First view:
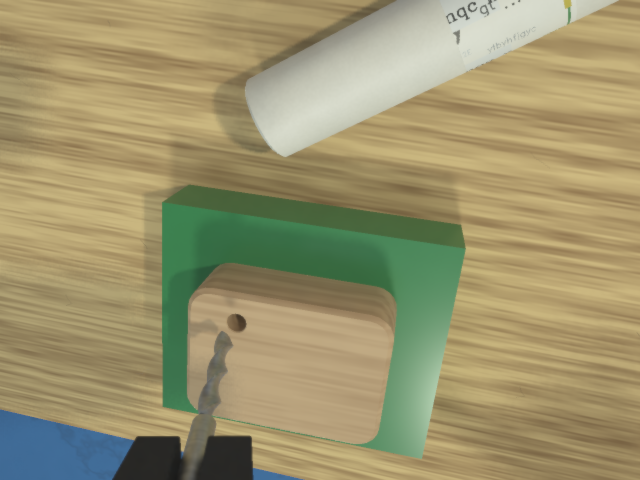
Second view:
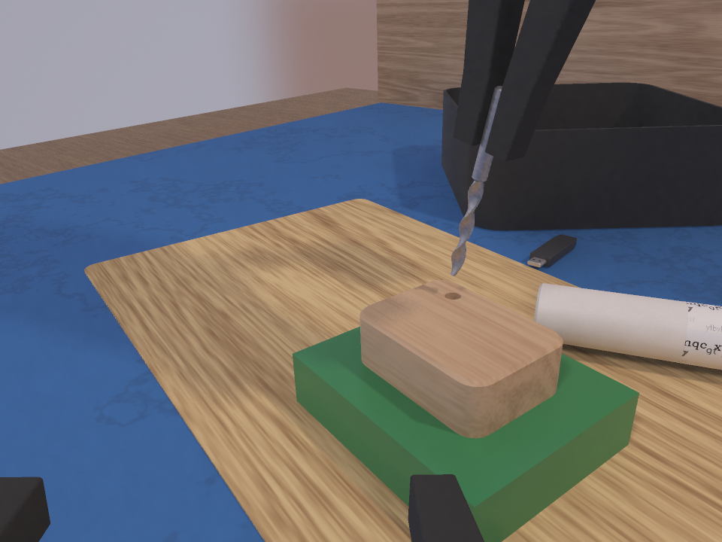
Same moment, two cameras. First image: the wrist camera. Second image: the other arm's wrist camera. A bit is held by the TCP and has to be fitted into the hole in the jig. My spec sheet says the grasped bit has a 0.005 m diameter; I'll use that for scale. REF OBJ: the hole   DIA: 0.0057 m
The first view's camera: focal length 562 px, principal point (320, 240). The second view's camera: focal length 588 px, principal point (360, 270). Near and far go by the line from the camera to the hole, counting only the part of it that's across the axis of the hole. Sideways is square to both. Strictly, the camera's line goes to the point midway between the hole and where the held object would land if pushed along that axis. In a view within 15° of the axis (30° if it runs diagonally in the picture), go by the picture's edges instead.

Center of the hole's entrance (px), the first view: (236, 323)
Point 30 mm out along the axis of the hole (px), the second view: (456, 218)
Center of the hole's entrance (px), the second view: (452, 295)
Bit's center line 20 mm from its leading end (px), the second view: (467, 223)
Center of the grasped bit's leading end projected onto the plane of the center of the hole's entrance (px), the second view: (453, 295)
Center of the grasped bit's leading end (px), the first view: (225, 338)
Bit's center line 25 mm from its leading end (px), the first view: (212, 391)
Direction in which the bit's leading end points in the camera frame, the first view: [-0.04, -0.31, 0.95]
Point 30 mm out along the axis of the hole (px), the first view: (197, 384)

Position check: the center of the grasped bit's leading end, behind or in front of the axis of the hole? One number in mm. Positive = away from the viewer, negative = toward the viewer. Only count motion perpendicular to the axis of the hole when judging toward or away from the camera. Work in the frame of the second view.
0

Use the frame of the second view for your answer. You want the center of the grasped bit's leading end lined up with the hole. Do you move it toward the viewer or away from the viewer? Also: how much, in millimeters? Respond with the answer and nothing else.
0 mm
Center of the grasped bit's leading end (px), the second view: (454, 272)
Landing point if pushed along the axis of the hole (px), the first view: (236, 322)

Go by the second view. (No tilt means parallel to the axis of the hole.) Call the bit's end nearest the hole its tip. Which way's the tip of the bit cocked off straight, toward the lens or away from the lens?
Away

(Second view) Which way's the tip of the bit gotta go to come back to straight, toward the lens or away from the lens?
Toward
